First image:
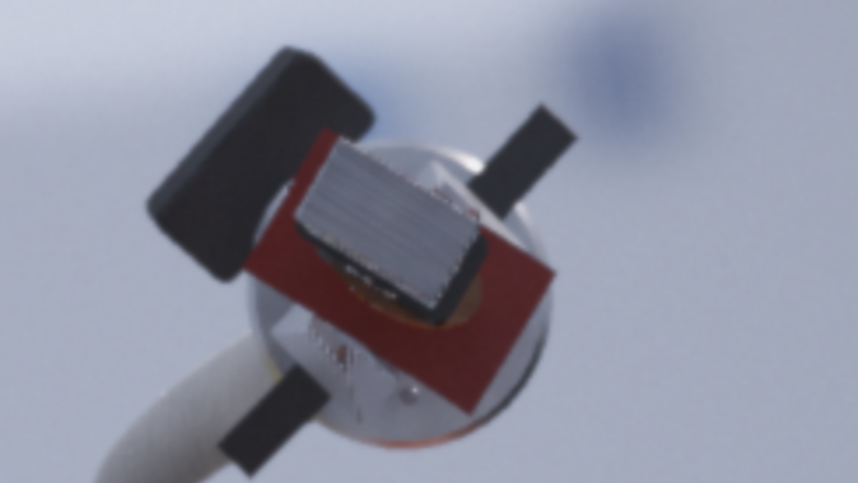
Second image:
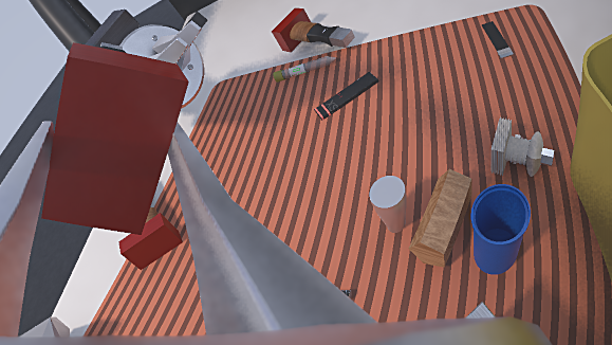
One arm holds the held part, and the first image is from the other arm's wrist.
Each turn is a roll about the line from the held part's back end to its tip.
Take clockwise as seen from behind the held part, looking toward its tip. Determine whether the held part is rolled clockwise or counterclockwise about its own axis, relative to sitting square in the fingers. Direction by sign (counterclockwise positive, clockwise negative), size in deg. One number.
-13
